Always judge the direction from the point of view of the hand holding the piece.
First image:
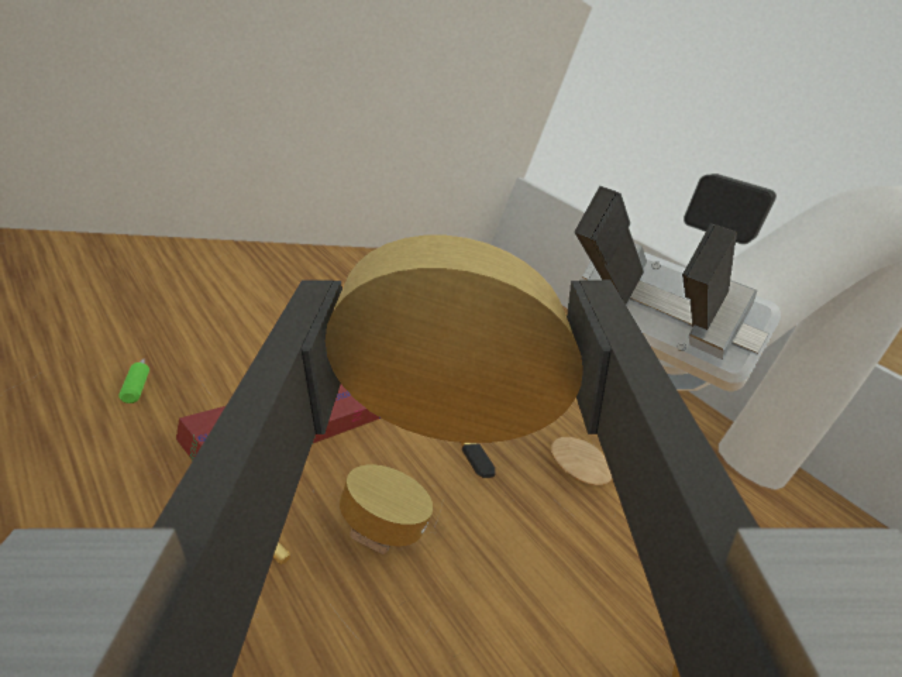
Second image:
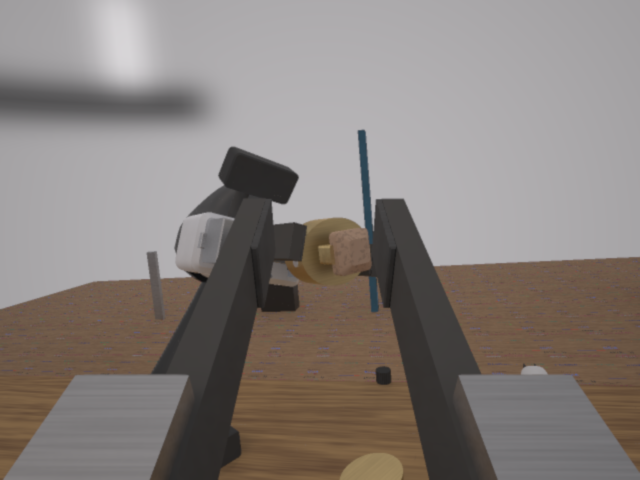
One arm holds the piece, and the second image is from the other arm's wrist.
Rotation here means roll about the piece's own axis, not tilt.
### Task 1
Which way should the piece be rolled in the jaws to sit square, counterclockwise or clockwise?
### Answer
Counterclockwise
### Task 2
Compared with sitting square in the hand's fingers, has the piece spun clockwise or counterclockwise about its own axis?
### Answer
Clockwise
